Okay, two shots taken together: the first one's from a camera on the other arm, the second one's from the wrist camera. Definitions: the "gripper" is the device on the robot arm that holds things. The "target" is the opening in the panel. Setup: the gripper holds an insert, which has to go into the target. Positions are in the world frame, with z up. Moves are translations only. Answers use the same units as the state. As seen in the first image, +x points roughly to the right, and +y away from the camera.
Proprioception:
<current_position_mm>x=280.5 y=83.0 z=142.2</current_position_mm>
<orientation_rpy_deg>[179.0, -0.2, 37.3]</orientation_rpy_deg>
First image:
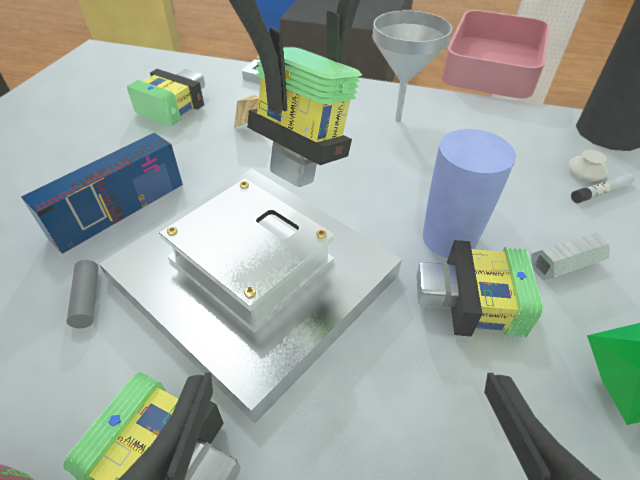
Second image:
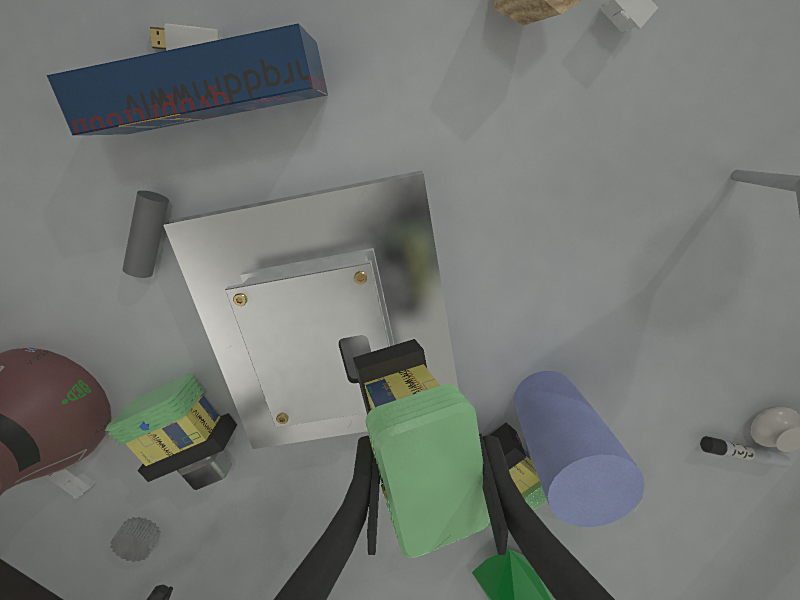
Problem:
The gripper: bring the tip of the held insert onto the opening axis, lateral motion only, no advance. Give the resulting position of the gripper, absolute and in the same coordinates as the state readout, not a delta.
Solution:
x=271.7 y=72.6 z=142.2
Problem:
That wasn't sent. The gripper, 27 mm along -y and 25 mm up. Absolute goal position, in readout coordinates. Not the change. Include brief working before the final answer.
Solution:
Now at x=280.5 y=83.0 z=142.2
Move by x=0.0 y=-27.0 z=25.0
x: 280.5 + 0.0 = 280.5
y: 83.0 - 27.0 = 56.0
z: 142.2 + 25.0 = 167.2
=> x=280.5 y=56.0 z=167.2
